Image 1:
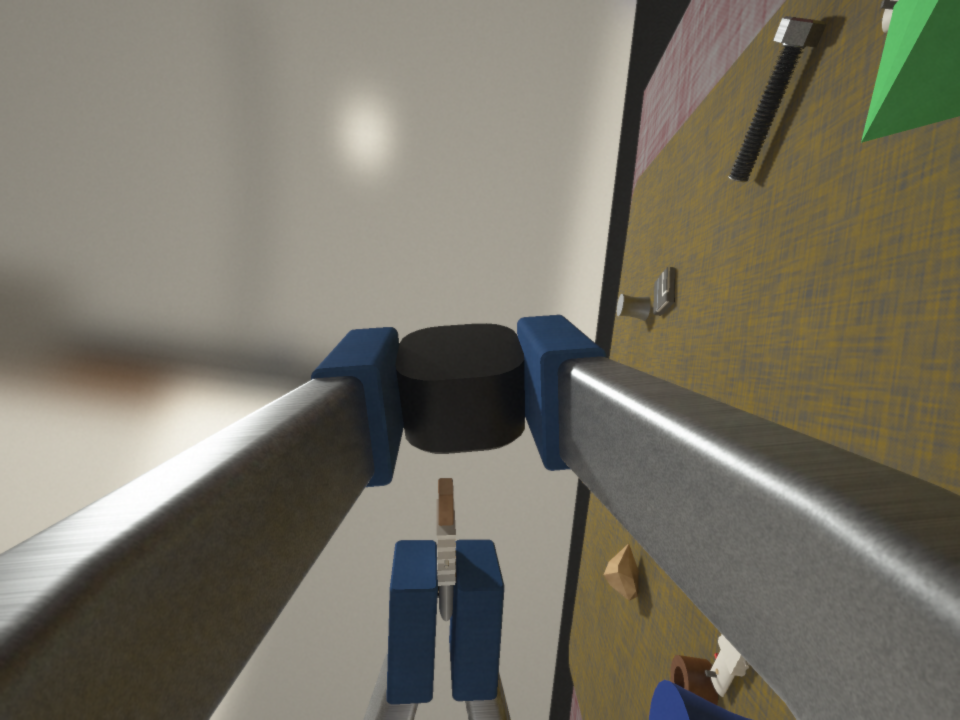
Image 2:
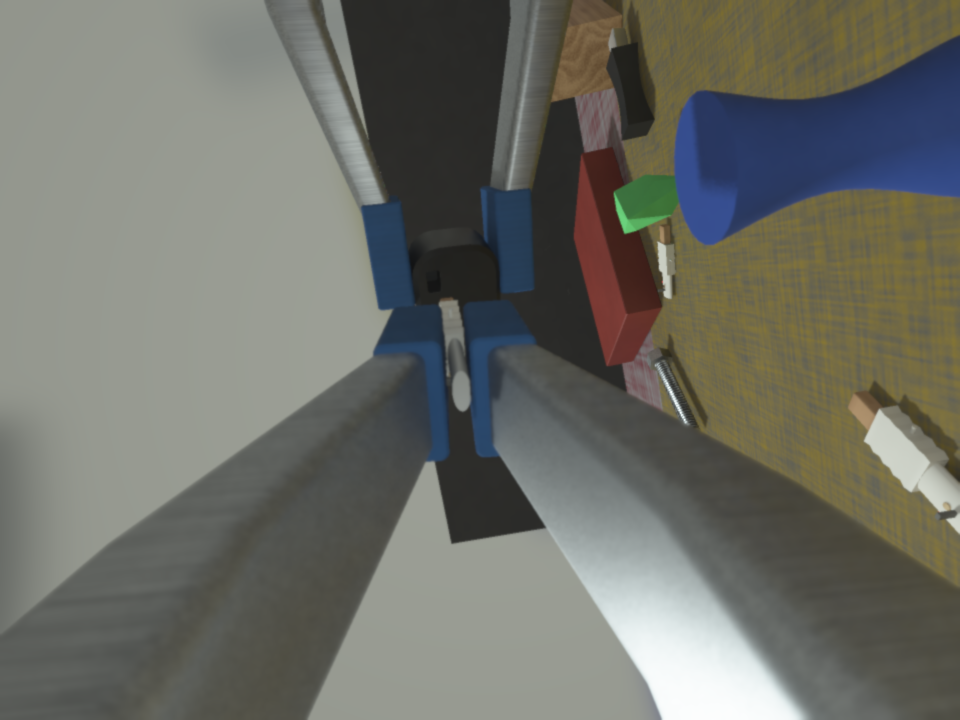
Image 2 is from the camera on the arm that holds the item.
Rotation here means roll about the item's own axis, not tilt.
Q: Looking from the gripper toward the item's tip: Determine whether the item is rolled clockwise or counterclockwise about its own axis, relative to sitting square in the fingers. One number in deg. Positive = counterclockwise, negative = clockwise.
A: 0
